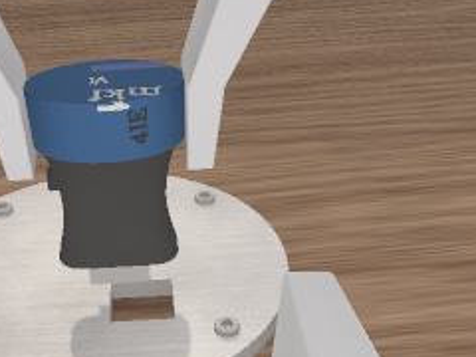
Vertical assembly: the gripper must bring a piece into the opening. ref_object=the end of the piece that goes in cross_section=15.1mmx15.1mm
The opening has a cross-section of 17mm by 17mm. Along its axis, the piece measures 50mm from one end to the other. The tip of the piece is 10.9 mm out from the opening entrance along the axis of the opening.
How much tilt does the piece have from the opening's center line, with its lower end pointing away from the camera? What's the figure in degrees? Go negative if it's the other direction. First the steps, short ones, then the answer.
If it were straight, the piece would be seen about 54° from end-on
It's seen about 54° from end-on
Its top leans 54 - 54 = 0°
So: 0
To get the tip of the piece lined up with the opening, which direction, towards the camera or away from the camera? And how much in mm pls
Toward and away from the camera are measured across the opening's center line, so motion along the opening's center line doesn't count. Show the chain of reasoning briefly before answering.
Lower end at [120, 266], opening at [141, 299]
Gap along the axis ≈ 10.9 mm
Pushed straight in, it lands at [123, 298]
Its miss has a component of 2.6 px away from the camera
Scale that way ≈ 2.32 px/mm
Offset = 2.6 / 2.32 = 1.1 mm
So: towards, 1.1 mm
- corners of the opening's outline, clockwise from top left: [110, 282], [171, 278], [175, 318], [110, 321]
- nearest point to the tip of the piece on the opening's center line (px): [139, 267]
